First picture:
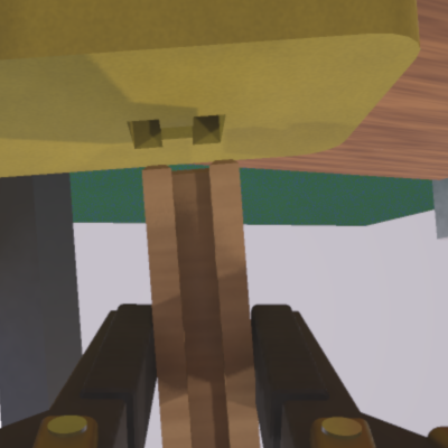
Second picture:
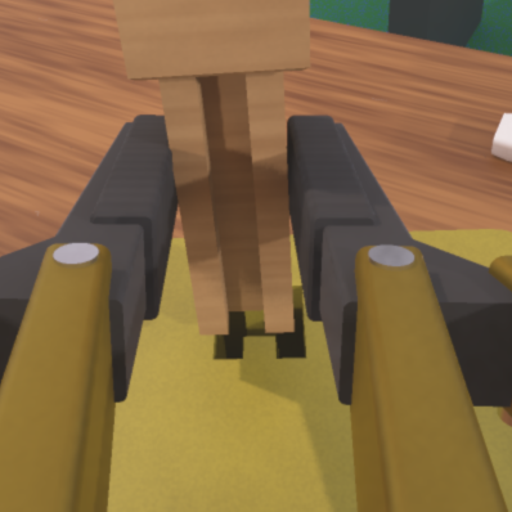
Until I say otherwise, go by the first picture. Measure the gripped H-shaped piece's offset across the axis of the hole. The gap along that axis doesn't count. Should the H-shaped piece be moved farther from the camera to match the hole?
Yes
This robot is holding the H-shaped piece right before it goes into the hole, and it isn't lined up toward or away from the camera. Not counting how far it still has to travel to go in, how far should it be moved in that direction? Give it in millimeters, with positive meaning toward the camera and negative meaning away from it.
-2 mm
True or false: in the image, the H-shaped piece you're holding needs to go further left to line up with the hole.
True
